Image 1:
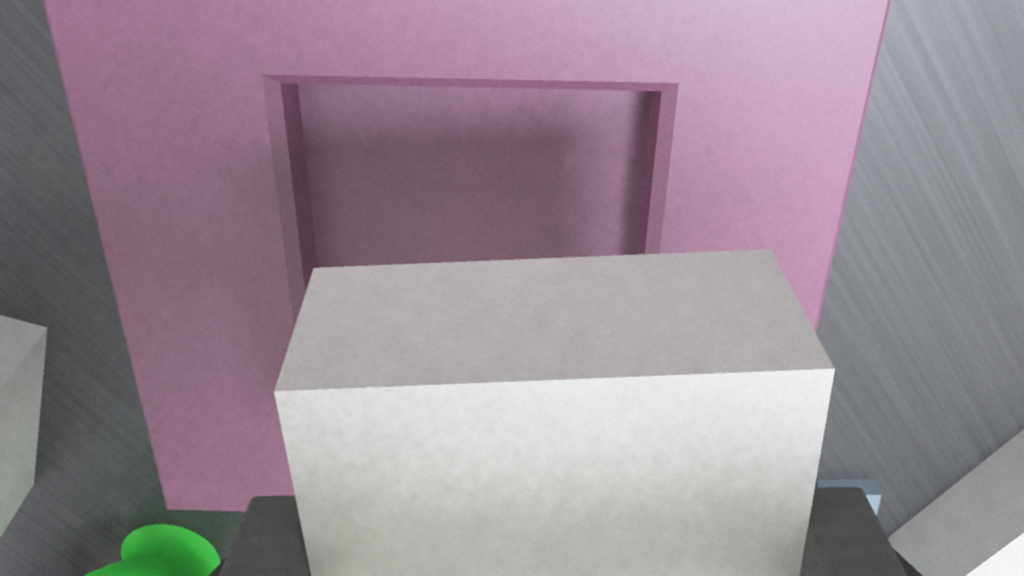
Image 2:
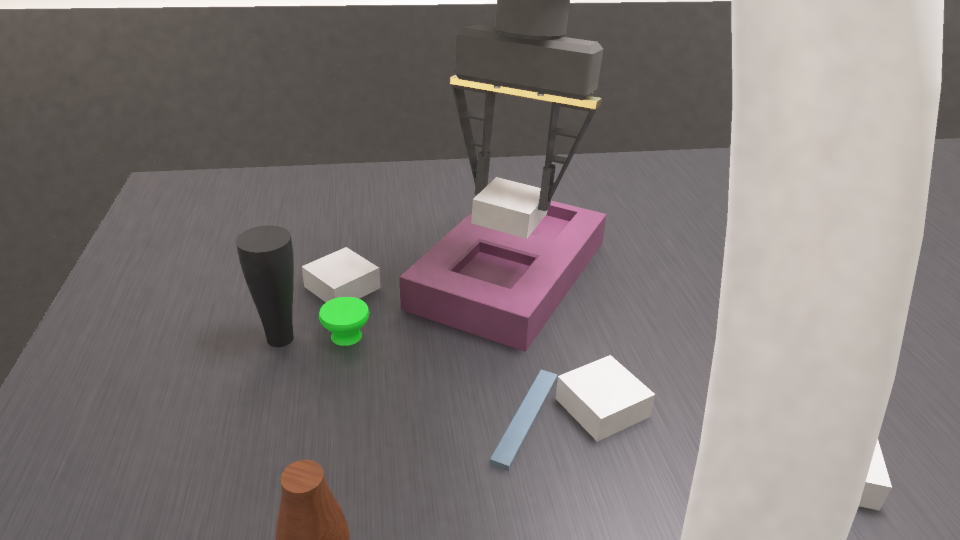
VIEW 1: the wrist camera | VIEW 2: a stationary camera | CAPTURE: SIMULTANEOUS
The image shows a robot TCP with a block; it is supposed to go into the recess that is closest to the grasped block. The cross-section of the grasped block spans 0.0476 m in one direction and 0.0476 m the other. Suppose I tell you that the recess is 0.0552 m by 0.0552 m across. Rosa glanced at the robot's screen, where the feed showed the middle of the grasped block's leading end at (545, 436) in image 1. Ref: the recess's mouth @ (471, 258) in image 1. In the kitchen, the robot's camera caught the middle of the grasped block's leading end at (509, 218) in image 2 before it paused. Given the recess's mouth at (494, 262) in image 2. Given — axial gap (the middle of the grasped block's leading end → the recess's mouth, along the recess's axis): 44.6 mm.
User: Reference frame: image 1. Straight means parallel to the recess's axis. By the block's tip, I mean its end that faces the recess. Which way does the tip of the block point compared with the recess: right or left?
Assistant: Left
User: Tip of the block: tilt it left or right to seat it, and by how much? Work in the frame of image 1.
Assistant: Right by 2°
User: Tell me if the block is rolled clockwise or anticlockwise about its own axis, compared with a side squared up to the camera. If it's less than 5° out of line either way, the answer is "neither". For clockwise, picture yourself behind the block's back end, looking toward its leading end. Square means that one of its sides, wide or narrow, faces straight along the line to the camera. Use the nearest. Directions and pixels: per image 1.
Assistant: neither
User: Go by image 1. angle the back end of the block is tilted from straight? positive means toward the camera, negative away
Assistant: +2°
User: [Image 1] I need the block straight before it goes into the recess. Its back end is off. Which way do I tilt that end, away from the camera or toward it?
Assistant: Away from the camera.
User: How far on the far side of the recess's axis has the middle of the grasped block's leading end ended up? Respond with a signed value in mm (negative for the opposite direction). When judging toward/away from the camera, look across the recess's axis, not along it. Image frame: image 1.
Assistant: -2.6
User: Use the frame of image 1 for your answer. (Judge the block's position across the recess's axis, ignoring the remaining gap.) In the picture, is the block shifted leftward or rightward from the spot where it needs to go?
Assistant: It's shifted rightward.
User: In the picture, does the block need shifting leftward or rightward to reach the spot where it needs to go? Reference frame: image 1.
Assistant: It needs shifting leftward.
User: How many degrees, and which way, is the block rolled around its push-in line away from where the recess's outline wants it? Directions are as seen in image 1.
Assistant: 3° counterclockwise.
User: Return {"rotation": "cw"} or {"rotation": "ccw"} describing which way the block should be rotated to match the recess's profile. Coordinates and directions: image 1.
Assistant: {"rotation": "cw"}
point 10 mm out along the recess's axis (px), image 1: (467, 292)
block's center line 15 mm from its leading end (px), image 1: (553, 530)
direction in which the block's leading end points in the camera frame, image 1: [-0.02, -0.51, 0.86]
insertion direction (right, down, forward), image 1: [0.02, -0.53, 0.85]
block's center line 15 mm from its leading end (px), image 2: (511, 202)
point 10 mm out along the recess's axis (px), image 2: (494, 252)
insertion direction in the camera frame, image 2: [-0.02, 0.84, 0.55]
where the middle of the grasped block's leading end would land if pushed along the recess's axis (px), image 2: (507, 264)
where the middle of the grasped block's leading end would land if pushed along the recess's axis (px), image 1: (542, 247)
